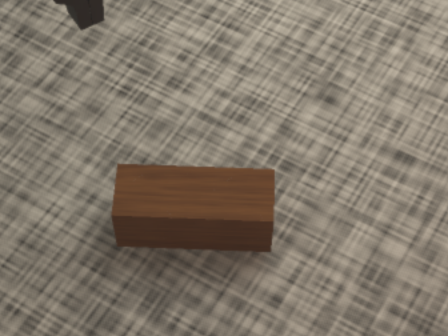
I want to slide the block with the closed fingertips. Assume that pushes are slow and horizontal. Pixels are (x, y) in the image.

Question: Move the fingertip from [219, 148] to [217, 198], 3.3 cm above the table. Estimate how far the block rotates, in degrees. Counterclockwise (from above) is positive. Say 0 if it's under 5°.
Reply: -25
